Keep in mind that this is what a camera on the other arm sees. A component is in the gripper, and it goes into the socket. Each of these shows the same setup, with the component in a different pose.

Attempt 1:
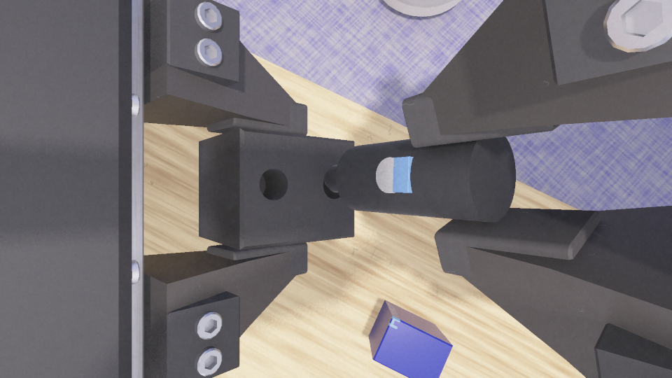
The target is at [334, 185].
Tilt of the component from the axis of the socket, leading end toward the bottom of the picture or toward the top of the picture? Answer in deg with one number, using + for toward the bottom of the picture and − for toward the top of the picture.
-1
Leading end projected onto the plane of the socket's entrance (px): [326, 179]

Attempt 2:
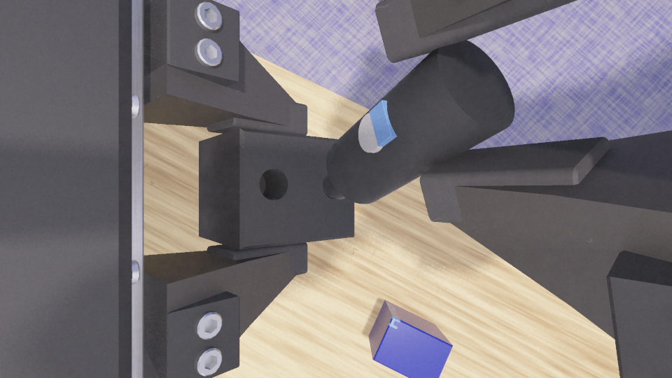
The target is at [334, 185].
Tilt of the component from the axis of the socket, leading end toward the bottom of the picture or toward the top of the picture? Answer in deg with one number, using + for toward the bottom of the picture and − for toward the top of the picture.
20
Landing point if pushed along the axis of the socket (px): [314, 188]

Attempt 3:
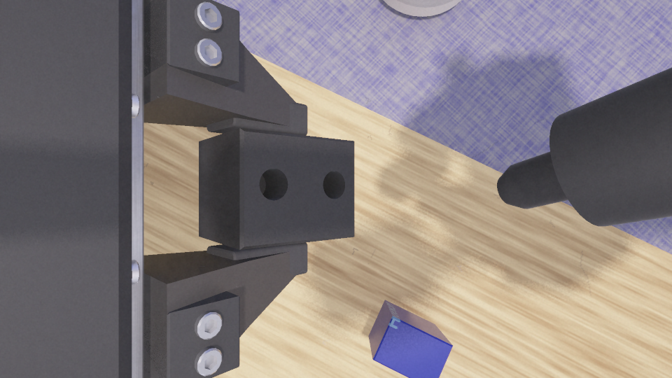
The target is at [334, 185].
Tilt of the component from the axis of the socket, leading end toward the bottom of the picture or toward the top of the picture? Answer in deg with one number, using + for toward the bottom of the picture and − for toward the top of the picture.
15
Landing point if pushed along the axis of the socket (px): [324, 189]

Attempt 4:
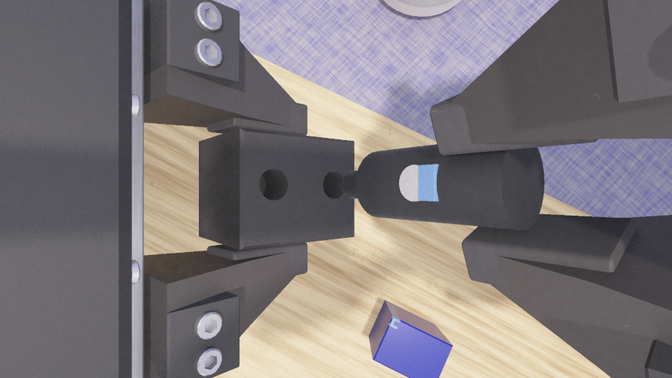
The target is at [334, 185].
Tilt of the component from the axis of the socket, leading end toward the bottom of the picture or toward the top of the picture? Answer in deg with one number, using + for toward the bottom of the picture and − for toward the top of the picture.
0
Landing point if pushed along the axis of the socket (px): [334, 185]

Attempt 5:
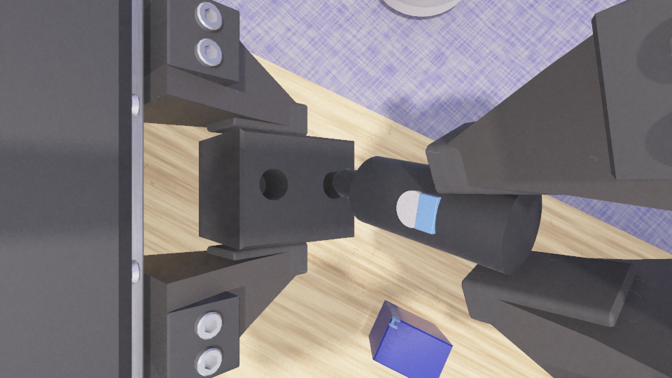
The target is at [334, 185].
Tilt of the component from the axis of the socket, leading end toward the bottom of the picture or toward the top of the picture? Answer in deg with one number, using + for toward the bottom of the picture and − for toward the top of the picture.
-11
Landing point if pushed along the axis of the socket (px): [324, 181]
